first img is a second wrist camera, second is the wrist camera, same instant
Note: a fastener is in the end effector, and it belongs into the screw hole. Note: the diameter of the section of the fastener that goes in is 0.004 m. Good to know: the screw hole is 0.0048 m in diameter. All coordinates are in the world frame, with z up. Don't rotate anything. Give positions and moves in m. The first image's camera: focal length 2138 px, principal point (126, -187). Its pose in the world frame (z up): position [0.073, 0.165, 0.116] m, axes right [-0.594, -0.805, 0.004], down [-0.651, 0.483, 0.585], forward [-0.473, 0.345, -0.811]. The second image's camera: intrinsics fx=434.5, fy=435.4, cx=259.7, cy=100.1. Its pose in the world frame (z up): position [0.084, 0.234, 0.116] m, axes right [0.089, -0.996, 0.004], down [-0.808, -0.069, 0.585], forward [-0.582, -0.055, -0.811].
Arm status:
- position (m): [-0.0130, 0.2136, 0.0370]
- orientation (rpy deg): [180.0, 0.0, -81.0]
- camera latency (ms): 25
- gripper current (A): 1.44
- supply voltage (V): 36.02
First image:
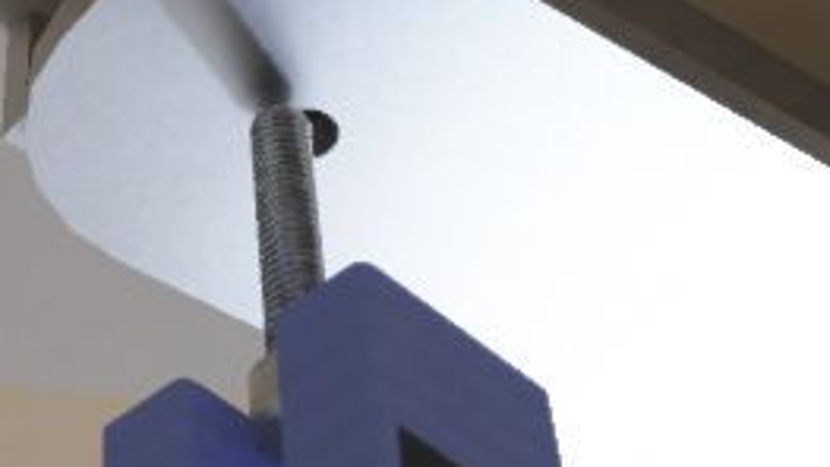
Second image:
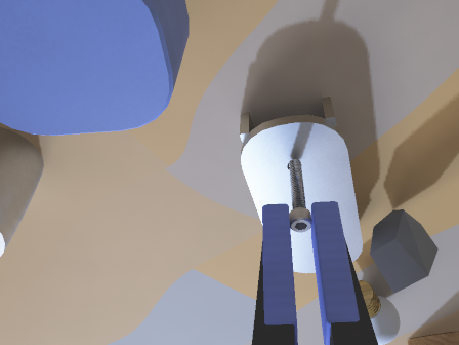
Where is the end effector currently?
[-0.0130, 0.2136, 0.0370]
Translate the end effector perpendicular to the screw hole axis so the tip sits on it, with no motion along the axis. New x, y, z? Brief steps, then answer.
Now at [-0.0130, 0.2136, 0.0370]
Move by [-0.0024, -0.0003, 0.0000]
x: -0.0130 - 0.0024 = -0.0154
y: 0.2136 - 0.0003 = 0.2133
z: 0.0370 + 0.0000 = 0.0370
=> [-0.0154, 0.2133, 0.0370]
